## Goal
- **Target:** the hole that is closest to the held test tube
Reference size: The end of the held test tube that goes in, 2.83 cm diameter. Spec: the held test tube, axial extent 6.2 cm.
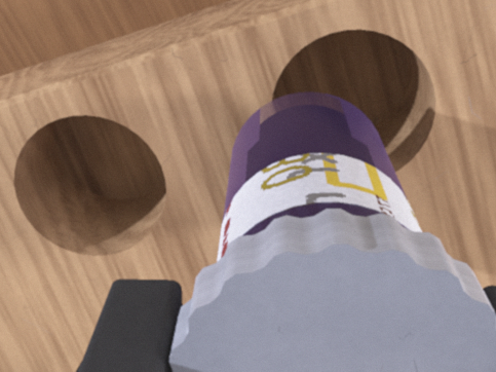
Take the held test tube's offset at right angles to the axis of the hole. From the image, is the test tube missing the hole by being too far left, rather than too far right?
Yes
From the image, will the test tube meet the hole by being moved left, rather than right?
No
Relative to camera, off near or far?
Far
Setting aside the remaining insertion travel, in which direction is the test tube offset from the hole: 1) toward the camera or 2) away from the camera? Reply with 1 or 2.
2
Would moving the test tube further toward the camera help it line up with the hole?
Yes
